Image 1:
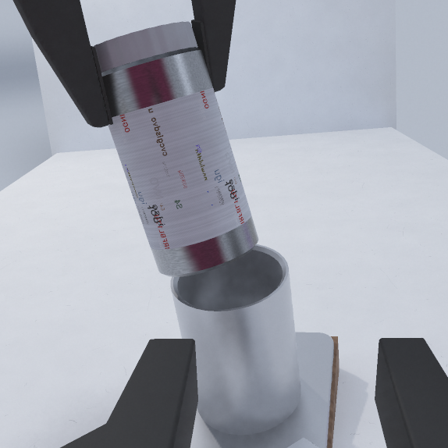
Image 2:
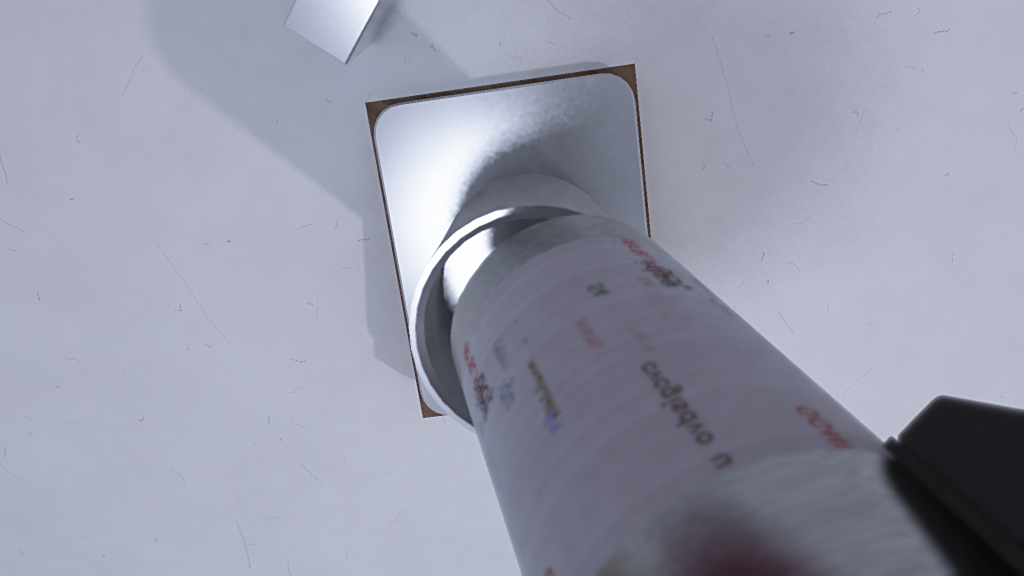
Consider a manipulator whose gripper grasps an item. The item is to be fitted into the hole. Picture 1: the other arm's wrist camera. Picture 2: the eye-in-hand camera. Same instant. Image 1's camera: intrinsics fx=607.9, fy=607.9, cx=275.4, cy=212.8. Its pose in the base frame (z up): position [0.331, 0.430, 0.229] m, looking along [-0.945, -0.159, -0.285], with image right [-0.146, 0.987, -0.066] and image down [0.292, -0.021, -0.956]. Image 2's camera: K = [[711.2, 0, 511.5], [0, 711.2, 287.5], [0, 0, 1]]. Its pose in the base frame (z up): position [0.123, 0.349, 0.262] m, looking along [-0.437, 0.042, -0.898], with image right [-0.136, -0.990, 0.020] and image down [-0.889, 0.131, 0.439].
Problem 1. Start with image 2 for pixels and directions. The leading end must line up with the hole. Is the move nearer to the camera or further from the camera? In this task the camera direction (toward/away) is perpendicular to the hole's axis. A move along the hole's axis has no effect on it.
Further

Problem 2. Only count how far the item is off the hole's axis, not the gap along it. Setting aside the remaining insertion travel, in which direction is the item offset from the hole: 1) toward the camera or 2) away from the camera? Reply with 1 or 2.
1

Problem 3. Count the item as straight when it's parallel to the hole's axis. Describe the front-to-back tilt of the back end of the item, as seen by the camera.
Leaning away from the camera

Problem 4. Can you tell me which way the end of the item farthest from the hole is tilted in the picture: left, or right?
Right

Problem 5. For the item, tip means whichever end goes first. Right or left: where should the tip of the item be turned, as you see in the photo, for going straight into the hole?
right
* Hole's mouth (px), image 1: [229, 274]
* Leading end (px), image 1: [209, 256]
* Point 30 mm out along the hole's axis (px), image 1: [222, 226]
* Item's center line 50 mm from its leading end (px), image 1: [180, 165]
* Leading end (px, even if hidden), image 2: [566, 324]
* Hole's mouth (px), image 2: [536, 332]
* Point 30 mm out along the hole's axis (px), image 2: [539, 374]
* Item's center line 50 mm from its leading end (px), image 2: [656, 461]
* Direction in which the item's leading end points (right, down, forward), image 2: [-0.24, -0.42, 0.88]
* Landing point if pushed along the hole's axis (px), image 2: [562, 306]
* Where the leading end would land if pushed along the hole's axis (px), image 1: [214, 280]
